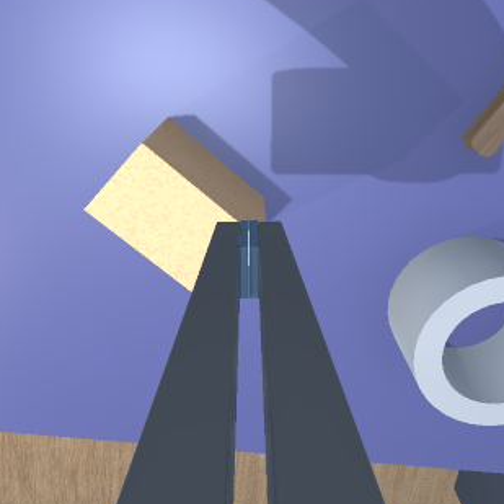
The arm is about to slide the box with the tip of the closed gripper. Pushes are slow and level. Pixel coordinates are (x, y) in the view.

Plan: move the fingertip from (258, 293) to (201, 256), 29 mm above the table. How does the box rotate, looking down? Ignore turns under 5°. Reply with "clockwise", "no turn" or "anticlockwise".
clockwise
